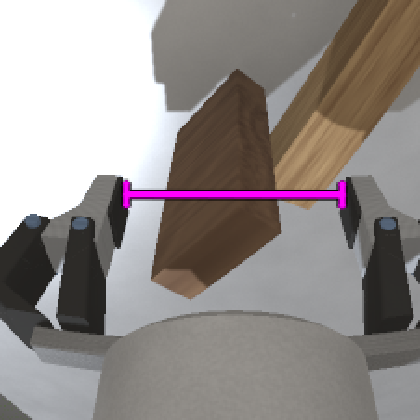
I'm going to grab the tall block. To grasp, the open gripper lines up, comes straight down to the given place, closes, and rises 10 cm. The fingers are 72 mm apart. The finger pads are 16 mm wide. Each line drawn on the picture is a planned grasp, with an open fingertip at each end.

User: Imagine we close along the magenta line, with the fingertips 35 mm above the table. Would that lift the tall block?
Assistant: Yes
